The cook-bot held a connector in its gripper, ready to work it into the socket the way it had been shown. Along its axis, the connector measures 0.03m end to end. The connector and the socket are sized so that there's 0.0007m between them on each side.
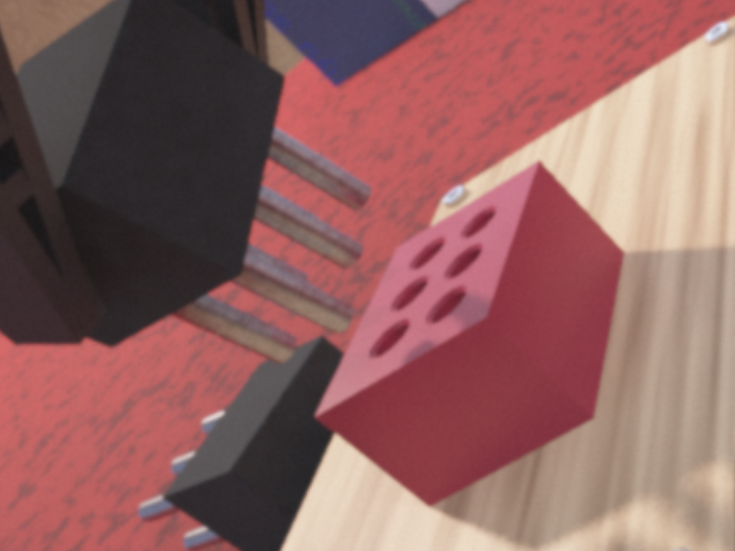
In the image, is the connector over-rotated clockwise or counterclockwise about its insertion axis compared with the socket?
clockwise
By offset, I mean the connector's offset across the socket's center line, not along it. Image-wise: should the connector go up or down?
Up
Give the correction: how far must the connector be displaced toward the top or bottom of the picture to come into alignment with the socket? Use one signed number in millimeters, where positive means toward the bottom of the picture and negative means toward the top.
-7.3 mm
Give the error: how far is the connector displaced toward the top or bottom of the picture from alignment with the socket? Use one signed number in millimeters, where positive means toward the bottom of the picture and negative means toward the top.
+7.3 mm
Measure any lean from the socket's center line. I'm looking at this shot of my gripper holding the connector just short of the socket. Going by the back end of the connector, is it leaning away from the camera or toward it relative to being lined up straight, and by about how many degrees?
Toward the camera, 14.7°
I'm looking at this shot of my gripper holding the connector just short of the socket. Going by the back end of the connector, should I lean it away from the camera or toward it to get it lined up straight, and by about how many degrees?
Away from the camera, 14.7°
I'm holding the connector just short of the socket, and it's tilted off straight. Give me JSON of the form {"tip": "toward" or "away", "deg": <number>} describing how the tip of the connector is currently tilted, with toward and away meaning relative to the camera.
{"tip": "away", "deg": 14.7}
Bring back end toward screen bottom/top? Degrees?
Toward screen top, 11.3°
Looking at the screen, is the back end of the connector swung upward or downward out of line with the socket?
downward
